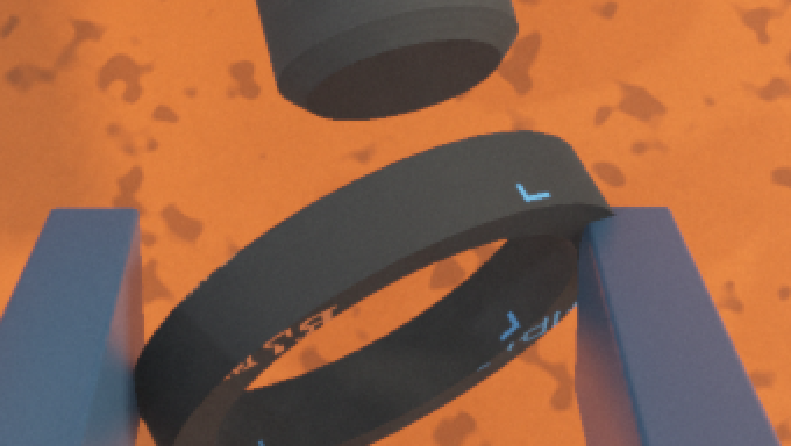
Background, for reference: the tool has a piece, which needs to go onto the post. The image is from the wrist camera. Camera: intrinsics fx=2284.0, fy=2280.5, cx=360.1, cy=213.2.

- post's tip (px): [404, 81]
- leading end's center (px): [356, 280]
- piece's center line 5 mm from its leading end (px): [387, 333]
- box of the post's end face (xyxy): [307, 39, 501, 121]
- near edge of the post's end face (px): [397, 48]
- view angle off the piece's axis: 71°
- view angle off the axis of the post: 71°
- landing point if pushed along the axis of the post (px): [310, 94]
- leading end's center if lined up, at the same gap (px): [452, 265]

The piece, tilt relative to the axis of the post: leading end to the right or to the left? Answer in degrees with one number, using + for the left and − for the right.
15

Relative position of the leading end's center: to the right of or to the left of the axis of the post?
left

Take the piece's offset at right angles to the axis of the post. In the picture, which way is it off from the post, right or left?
left

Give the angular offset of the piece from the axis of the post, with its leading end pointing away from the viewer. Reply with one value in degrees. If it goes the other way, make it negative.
5

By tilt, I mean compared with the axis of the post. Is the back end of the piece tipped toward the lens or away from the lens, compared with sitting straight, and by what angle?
Toward the lens, 5°

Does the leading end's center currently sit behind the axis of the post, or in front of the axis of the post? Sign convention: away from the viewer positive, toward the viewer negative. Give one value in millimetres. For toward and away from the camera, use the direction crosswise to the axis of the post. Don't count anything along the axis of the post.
-2.7

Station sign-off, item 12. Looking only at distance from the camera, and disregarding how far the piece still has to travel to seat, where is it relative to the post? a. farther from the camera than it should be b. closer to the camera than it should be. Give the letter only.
b
